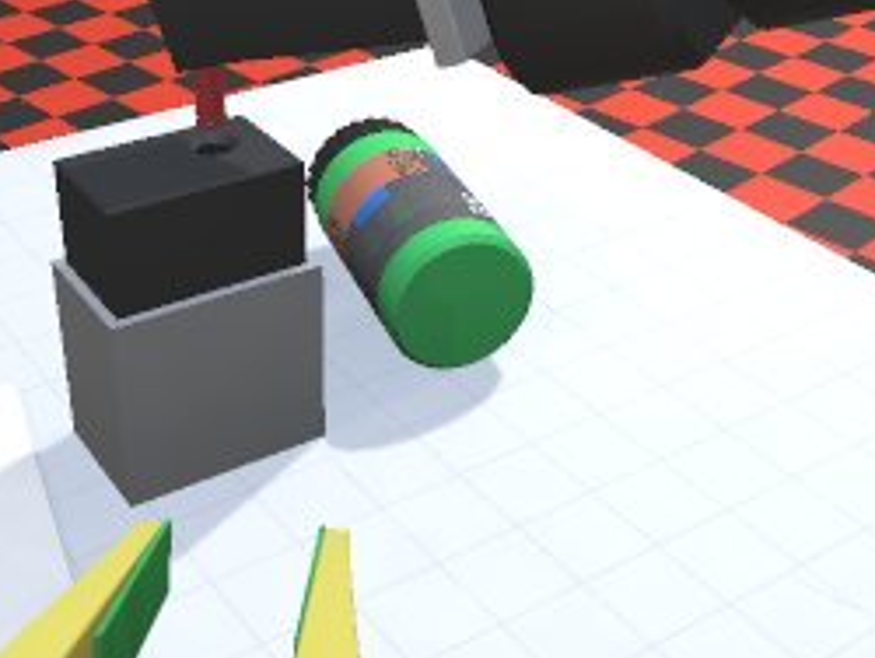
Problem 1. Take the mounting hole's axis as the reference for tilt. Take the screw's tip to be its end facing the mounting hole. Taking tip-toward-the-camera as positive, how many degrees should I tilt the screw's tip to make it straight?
-15.3 degrees

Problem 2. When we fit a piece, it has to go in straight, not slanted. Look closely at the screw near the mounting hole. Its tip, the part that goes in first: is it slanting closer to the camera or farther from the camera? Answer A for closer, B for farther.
A

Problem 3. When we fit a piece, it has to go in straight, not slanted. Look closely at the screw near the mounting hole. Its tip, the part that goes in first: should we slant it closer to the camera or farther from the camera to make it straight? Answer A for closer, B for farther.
B
